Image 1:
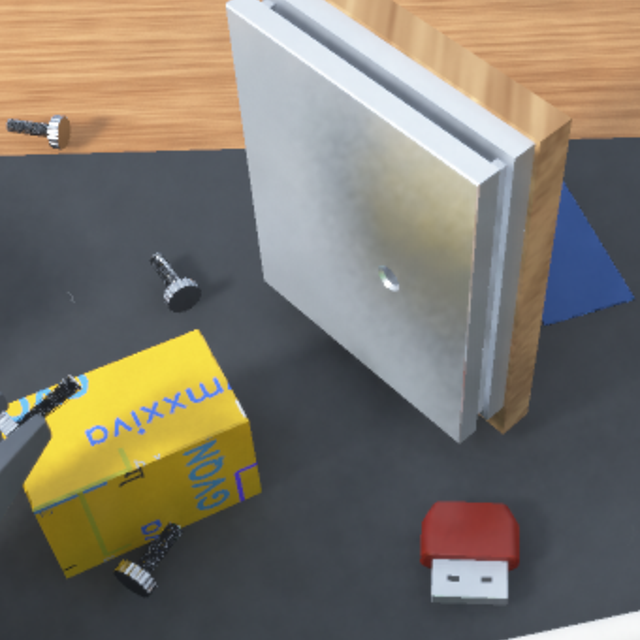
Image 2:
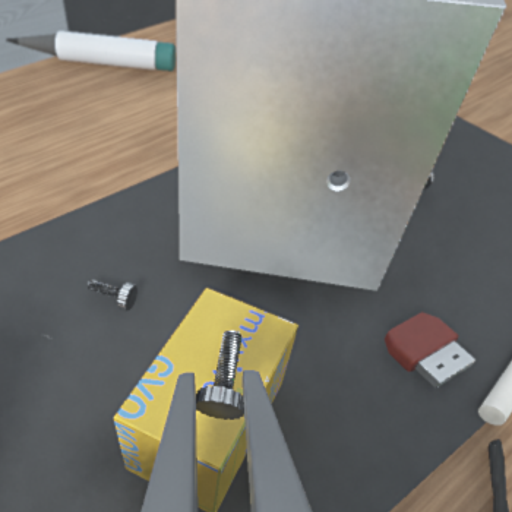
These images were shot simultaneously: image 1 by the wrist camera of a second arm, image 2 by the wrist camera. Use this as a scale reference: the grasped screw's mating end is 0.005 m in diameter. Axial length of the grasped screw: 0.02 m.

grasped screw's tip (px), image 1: [75, 381]
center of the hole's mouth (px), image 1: [388, 278]
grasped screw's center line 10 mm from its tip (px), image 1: [43, 409]
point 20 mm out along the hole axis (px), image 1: [333, 319]
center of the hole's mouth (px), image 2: [338, 180]
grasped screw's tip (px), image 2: [232, 334]
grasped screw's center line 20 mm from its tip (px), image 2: [219, 408]
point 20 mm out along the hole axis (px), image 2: [336, 216]
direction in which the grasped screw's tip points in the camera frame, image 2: [0.19, -0.88, 0.45]
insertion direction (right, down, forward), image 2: [0.19, -0.79, 0.58]
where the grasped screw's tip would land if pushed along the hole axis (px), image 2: [268, 155]
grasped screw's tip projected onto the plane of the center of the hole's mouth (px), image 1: [322, 211]

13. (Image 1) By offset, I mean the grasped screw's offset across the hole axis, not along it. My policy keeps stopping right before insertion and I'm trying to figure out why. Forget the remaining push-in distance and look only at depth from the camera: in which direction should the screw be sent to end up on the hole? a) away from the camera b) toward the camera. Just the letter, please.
b

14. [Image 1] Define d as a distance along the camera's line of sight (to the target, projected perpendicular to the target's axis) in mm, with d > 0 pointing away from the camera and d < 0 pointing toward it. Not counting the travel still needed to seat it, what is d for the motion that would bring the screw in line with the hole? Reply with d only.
-9

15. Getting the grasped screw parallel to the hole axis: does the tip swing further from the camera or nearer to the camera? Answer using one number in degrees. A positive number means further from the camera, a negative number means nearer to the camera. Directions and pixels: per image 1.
7.6
